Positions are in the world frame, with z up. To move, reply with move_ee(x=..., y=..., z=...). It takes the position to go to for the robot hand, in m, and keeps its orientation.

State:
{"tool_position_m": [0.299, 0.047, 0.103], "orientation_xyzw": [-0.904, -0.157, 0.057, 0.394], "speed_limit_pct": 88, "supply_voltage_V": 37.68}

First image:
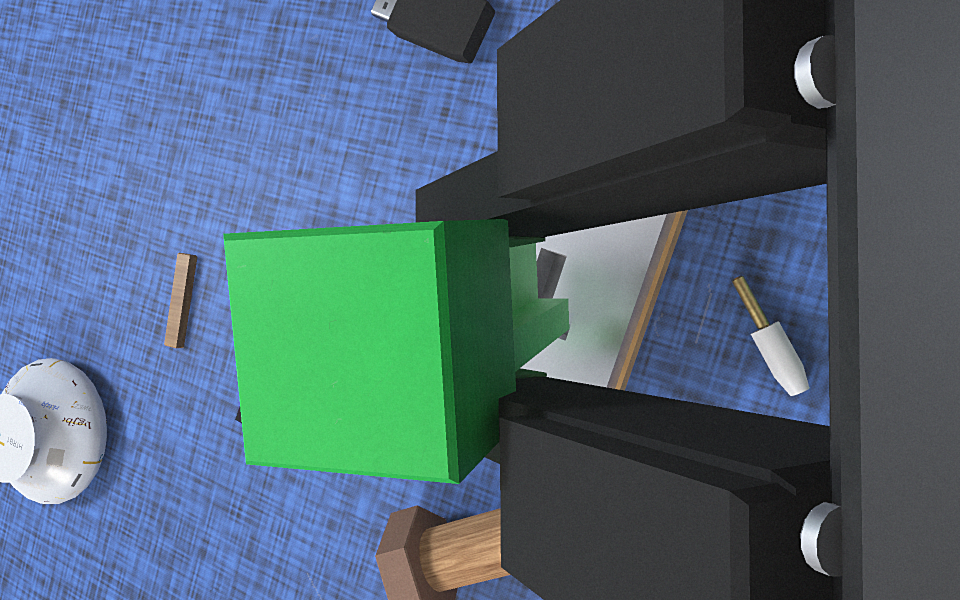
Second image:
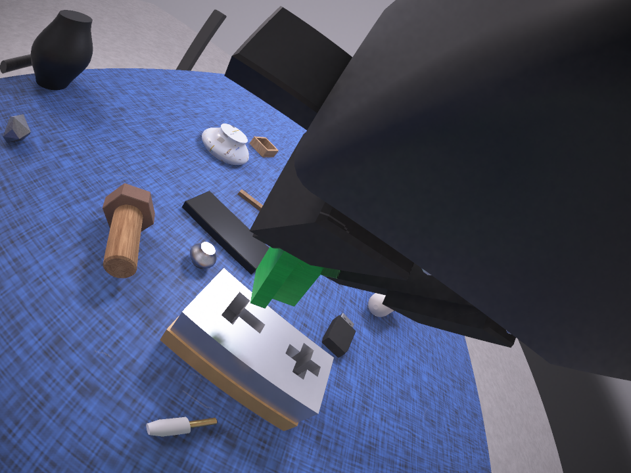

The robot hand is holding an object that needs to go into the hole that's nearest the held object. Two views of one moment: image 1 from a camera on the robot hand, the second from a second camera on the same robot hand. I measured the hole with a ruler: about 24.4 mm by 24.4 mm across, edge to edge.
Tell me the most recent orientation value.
[-0.904, -0.157, 0.057, 0.394]
